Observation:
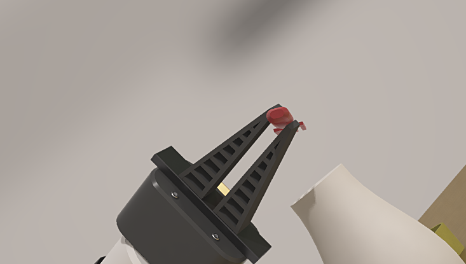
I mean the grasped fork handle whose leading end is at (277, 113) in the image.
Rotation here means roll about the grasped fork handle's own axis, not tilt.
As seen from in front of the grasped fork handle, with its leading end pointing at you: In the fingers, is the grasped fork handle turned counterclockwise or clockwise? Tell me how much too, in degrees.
clockwise, 31°

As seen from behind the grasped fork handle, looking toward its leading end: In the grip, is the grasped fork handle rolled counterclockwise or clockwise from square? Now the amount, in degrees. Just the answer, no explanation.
counterclockwise, 31°
